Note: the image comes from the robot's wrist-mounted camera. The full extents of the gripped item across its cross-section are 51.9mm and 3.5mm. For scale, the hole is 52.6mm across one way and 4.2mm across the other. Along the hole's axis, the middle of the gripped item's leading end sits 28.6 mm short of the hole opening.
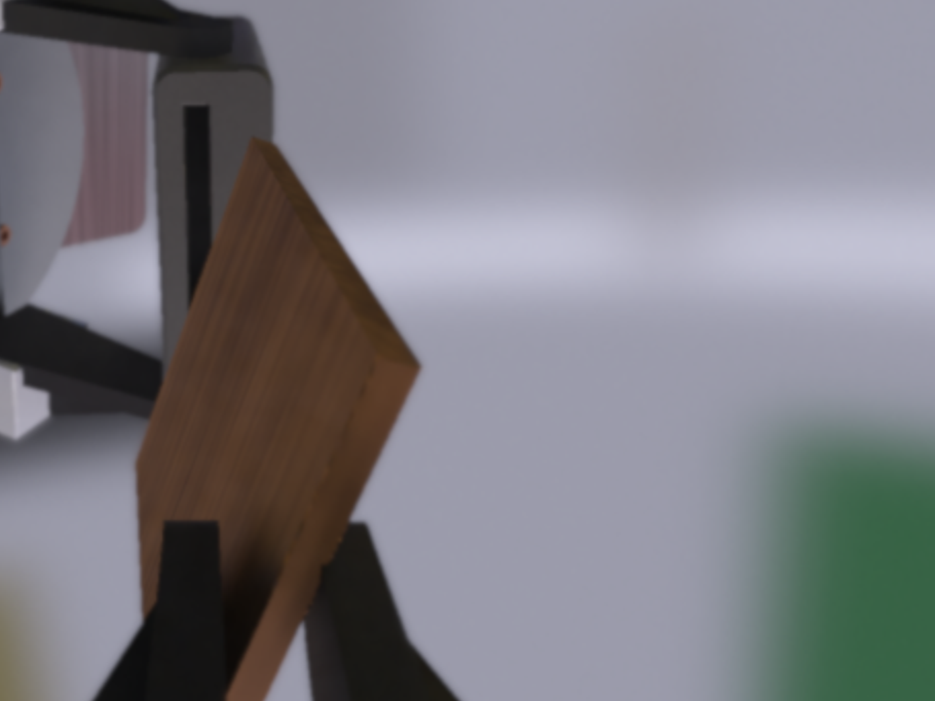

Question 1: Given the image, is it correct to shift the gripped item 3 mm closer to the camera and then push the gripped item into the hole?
No. That move goes the wrong way. Tilt the gripped item's back end 5° left, pivoting on its leading end. Twist it 20° counterclockwise, as seen from its back end. Shift the gripped item 3 mm farther from the camera. Then slide it straight in.

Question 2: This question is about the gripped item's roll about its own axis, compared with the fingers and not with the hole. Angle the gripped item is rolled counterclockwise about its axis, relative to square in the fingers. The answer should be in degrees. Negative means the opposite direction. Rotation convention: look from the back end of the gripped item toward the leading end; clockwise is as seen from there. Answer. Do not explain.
-19

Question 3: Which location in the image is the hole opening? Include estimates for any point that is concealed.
(199,260)

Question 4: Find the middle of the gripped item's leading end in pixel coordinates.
(200,313)

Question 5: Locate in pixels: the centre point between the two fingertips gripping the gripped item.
(260,551)

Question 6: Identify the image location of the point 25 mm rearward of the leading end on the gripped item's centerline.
(218,397)

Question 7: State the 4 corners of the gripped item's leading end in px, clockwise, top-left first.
(251,135), (276,143), (156,467), (134,461)

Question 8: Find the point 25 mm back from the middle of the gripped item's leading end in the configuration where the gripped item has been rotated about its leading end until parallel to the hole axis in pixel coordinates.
(201,402)

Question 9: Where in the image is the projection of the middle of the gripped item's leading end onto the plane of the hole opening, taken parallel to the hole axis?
(200,241)
